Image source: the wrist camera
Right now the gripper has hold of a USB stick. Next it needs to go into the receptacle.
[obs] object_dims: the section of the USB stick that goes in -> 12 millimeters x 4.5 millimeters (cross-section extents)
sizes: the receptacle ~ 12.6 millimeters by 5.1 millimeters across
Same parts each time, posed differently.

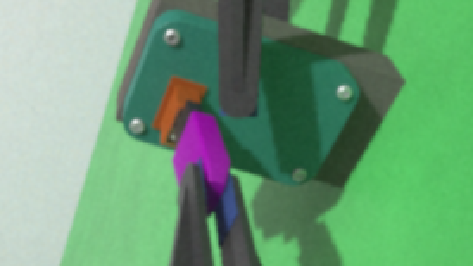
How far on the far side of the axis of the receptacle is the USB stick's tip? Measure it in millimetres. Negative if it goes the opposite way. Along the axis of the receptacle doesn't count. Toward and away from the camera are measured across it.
-4

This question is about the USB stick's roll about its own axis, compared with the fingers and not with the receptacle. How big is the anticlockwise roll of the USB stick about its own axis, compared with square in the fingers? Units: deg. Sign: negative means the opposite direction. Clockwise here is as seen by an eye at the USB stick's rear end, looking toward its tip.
0

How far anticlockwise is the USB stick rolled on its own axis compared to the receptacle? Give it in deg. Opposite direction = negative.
0
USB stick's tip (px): (186, 118)
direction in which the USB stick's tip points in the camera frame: [-0.07, -0.52, 0.85]

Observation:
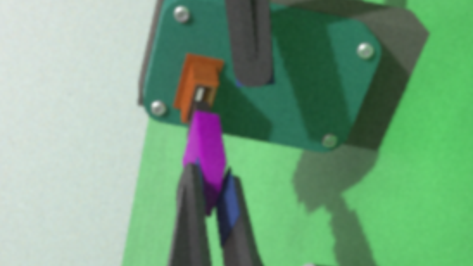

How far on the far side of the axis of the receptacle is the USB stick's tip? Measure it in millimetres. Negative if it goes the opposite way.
+3

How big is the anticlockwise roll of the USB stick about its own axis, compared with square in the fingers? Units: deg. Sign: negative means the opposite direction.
+8

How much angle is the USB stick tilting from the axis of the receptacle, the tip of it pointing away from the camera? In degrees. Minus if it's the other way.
0

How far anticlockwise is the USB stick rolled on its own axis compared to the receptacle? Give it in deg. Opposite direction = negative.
0
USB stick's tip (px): (197, 118)
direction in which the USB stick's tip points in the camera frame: [0.02, -0.52, 0.85]

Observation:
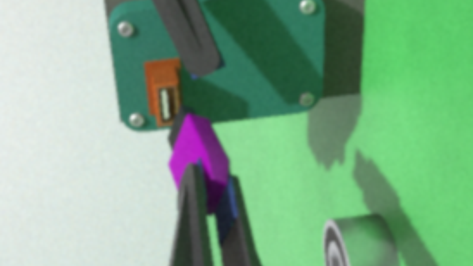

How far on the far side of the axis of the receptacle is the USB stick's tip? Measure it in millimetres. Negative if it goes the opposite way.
+1

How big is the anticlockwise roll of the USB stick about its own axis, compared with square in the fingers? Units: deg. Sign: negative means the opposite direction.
0

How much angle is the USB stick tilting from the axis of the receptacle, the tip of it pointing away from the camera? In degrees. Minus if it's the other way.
0

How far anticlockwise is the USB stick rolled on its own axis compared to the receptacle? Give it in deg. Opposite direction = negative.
-25
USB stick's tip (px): (180, 123)
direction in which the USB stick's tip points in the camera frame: [-0.13, -0.48, 0.87]

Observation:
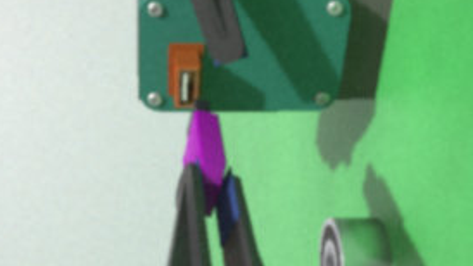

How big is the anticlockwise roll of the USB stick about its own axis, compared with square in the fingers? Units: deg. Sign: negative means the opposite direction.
+8

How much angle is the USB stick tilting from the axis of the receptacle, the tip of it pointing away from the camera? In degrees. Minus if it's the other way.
-1

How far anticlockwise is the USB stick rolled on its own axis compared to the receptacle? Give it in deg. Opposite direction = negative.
-11
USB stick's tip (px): (197, 116)
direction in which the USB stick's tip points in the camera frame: [0.02, -0.53, 0.85]

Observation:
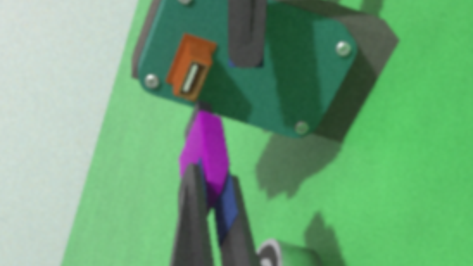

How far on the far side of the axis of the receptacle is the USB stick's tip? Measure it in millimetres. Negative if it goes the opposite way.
0

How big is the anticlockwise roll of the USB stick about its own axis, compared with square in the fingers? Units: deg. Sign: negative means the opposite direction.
0

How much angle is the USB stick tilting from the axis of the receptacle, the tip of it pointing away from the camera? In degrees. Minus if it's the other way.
0

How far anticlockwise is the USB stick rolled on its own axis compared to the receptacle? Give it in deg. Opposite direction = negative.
0
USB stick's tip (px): (197, 117)
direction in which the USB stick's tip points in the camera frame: [0.02, -0.52, 0.85]
